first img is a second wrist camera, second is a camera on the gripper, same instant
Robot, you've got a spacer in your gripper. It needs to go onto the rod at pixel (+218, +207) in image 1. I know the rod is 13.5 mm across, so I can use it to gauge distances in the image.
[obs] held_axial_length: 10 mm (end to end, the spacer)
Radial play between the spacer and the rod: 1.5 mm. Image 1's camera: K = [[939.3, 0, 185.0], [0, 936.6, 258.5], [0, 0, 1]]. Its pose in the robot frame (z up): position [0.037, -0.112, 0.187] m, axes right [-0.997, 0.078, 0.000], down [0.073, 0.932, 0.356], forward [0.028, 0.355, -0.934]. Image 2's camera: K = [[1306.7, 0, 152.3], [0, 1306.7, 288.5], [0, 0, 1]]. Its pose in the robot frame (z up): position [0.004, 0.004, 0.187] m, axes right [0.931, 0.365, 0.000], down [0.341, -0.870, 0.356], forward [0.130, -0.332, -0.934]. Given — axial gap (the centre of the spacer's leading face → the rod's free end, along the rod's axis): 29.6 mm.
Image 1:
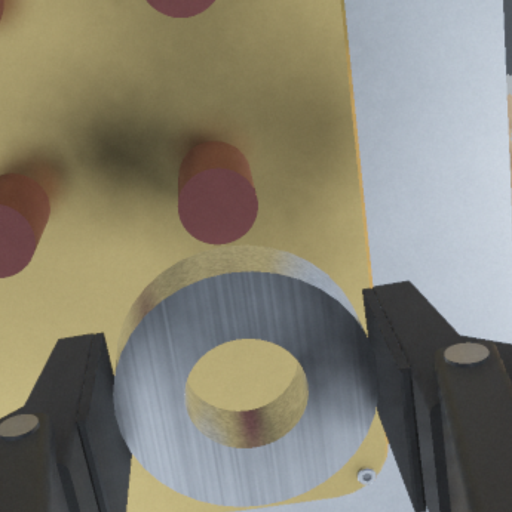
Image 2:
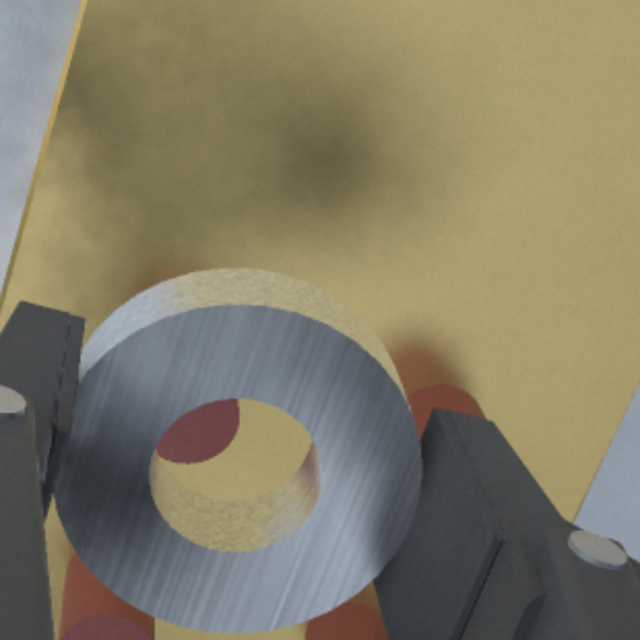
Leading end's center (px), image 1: [240, 360]
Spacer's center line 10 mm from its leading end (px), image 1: [246, 394]
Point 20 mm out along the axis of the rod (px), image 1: [222, 248]
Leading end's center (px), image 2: [232, 429]
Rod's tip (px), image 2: [187, 417]
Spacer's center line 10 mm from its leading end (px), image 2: [235, 476]
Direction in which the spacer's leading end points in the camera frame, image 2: [0.03, -0.35, 0.94]
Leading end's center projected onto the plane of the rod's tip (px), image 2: [218, 320]
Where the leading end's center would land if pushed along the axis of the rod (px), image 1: [230, 282]

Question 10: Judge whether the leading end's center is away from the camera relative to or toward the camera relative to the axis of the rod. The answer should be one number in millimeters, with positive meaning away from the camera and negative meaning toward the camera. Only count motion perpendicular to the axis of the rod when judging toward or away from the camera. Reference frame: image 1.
+14

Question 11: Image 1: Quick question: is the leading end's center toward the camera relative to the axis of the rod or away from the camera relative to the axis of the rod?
Away

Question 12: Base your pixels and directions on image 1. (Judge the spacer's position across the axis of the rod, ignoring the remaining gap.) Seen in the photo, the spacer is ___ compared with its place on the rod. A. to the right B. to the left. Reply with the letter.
A

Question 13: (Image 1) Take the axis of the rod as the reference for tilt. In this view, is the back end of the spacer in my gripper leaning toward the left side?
No
